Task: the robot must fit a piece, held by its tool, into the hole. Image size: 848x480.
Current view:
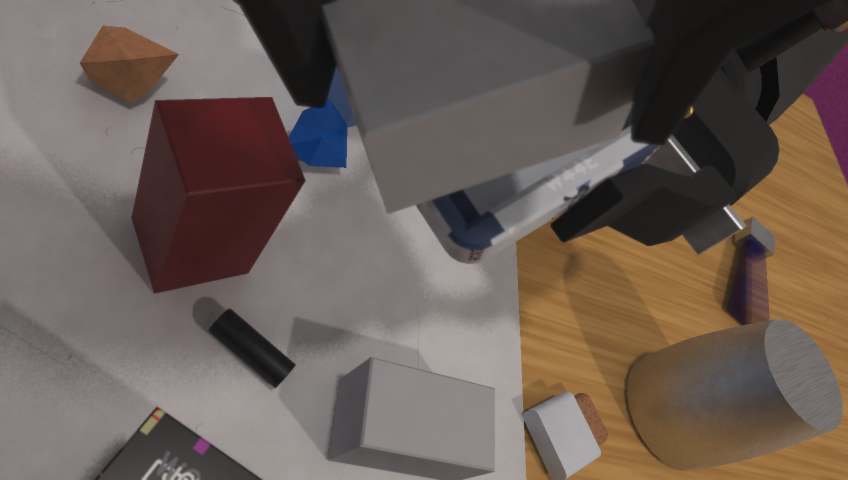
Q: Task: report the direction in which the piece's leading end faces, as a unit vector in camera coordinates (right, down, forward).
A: [0.07, 0.38, 0.92]

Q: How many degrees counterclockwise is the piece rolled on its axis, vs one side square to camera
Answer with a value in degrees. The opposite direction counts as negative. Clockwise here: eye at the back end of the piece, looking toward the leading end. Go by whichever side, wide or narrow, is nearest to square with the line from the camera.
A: +22

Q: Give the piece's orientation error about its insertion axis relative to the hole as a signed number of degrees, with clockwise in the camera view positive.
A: 13°

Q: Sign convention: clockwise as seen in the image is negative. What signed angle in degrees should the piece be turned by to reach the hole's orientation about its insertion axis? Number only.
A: 13

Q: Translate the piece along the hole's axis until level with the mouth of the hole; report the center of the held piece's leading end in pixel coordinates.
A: (473, 147)

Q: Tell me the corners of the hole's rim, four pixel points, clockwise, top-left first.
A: (398, 117), (572, 21), (646, 114), (467, 221)

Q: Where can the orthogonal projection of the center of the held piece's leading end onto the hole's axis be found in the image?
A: (533, 86)

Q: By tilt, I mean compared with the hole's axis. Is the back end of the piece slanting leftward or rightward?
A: It slants leftward.

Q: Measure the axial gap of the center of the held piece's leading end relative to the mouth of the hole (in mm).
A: 14.6

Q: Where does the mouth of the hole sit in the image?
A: (523, 116)

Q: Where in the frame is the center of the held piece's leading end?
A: (479, 120)

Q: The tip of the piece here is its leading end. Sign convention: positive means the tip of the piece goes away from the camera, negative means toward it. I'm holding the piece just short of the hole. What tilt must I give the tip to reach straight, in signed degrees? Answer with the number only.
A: 5

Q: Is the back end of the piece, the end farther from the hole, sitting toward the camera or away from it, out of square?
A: Away from it

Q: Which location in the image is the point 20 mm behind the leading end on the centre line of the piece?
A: (480, 64)

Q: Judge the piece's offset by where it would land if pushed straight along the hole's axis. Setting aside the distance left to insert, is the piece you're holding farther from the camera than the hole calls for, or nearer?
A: Nearer

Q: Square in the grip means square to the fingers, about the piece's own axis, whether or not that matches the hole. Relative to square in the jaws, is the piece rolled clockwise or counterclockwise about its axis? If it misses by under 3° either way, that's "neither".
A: Counterclockwise
